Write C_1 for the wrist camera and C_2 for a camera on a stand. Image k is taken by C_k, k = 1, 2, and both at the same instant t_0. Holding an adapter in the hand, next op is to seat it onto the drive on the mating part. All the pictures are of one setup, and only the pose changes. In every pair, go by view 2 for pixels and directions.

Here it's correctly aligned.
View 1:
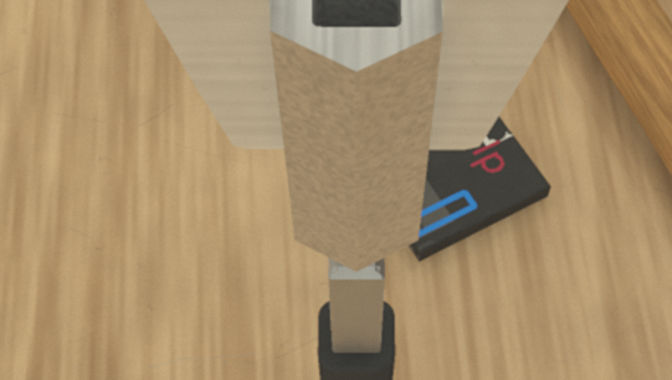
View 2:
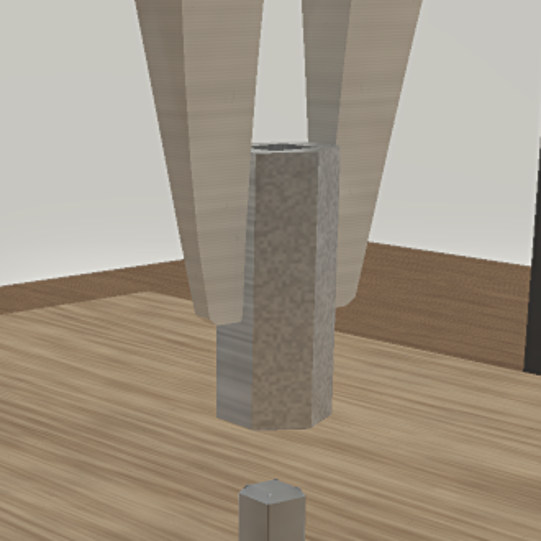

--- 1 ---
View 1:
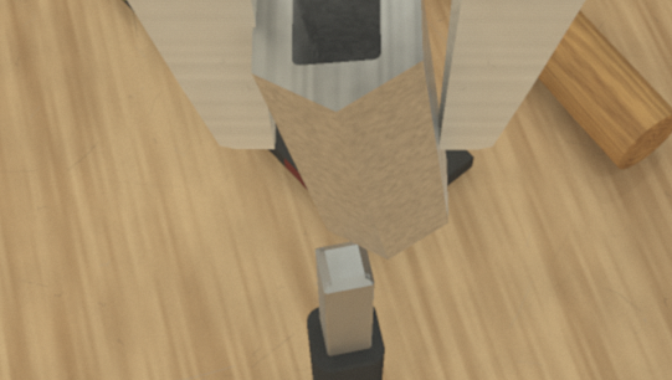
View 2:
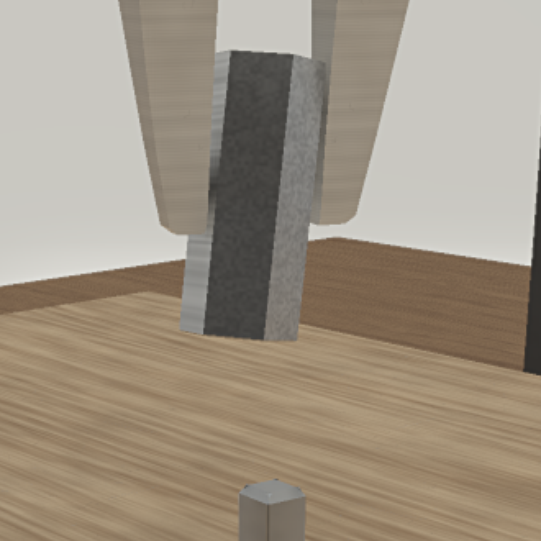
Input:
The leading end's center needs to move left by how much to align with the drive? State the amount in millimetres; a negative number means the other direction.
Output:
-7
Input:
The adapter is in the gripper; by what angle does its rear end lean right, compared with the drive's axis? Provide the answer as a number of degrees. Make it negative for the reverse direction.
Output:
5
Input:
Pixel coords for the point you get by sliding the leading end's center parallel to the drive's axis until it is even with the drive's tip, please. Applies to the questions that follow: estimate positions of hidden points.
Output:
[235, 487]
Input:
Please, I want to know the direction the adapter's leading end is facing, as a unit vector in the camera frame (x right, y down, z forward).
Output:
[-0.08, 0.98, 0.20]

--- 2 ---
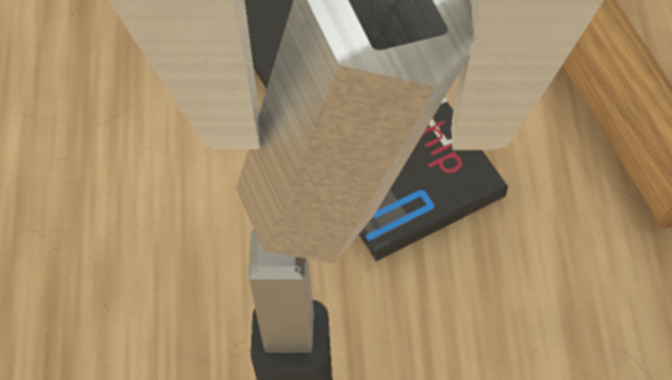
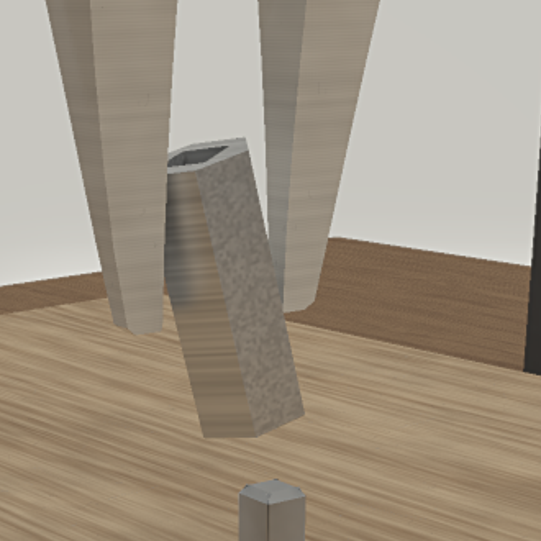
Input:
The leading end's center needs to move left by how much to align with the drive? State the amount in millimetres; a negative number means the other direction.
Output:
-4
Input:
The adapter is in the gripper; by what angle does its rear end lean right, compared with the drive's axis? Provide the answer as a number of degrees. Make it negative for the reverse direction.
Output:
-13
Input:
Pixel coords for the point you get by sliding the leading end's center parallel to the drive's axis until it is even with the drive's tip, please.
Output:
[251, 491]
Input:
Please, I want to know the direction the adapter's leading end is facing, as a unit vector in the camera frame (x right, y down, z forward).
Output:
[0.25, 0.87, 0.42]
